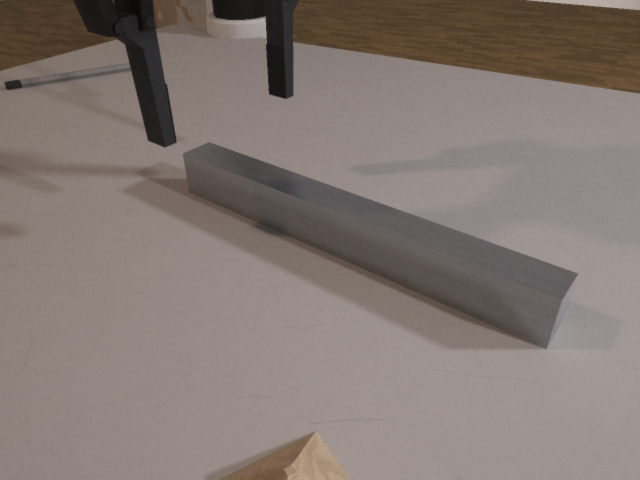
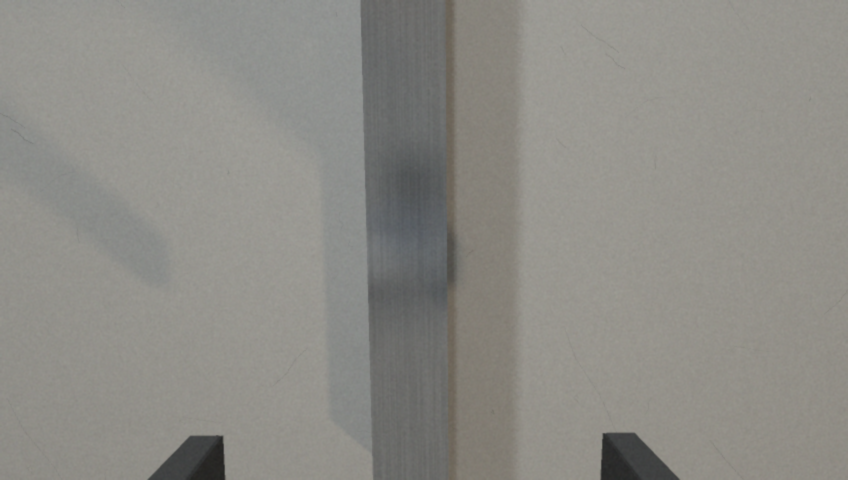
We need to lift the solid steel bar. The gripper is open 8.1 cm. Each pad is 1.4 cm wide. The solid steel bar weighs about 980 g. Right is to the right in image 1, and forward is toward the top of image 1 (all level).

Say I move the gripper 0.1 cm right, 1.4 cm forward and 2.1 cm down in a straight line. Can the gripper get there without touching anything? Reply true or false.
true
